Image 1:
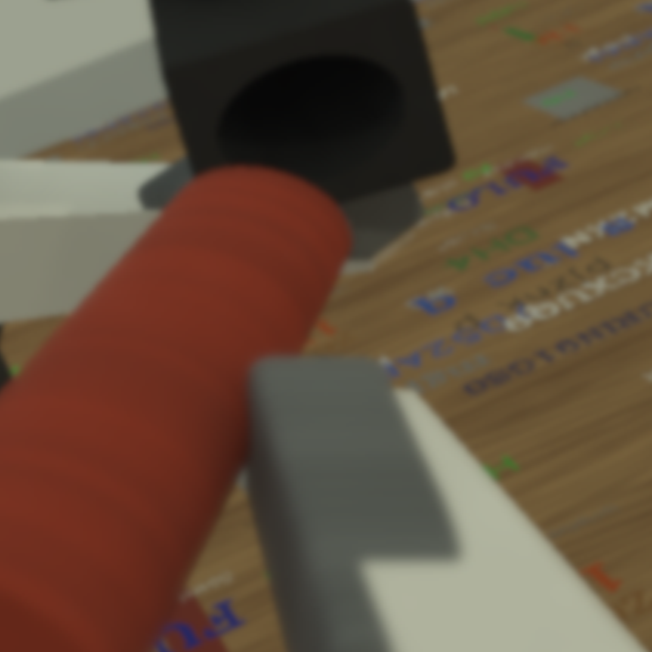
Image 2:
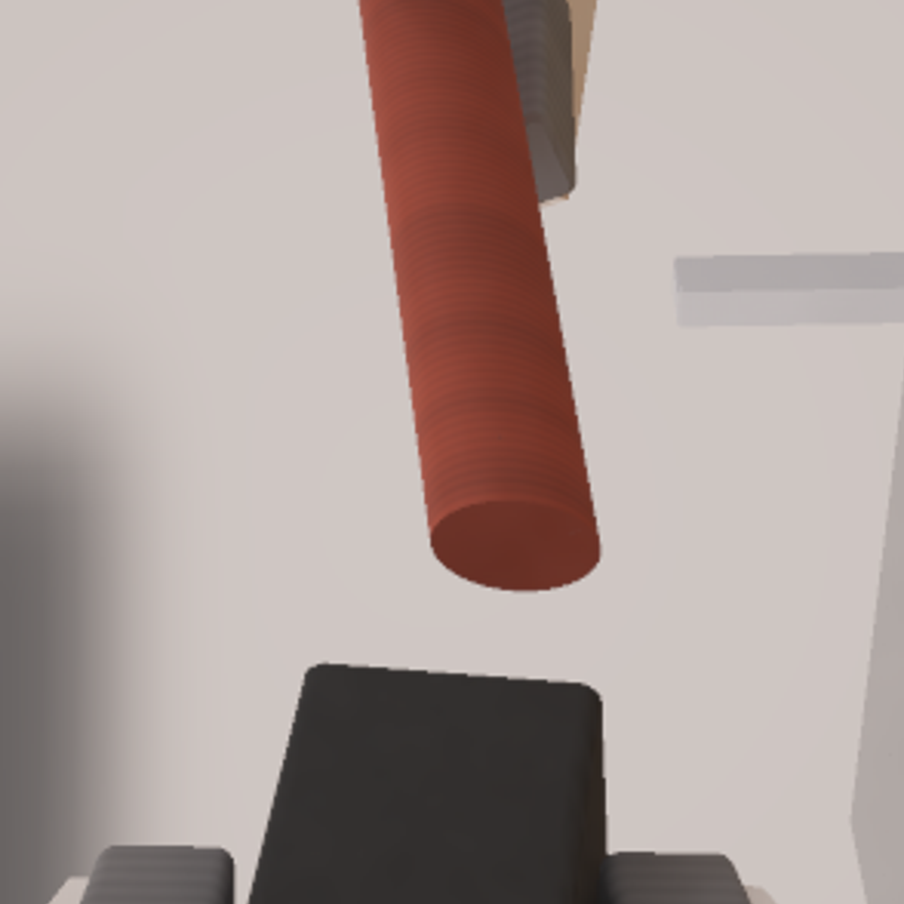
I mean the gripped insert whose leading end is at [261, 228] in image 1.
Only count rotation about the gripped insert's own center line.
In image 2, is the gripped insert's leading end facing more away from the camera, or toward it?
Toward

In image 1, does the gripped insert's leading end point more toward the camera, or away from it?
Away

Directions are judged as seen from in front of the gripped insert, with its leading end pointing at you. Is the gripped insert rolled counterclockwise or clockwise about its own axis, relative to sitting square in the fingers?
Counterclockwise

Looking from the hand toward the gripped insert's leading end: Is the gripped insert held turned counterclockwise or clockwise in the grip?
Clockwise

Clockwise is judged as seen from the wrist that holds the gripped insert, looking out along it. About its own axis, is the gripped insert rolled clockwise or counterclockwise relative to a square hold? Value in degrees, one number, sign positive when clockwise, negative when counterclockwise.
8
